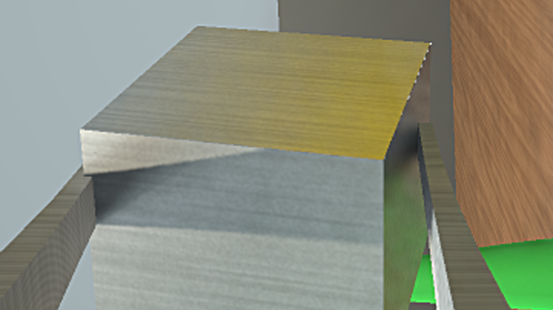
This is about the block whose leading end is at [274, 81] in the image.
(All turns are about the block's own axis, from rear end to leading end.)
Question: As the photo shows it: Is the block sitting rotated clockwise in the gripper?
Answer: Yes
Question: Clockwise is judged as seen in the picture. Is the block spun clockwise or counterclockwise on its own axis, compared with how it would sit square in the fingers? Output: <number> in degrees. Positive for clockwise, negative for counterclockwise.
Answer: 13
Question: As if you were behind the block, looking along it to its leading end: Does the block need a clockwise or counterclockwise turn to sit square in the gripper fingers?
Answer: Clockwise
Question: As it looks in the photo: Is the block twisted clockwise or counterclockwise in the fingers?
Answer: Clockwise
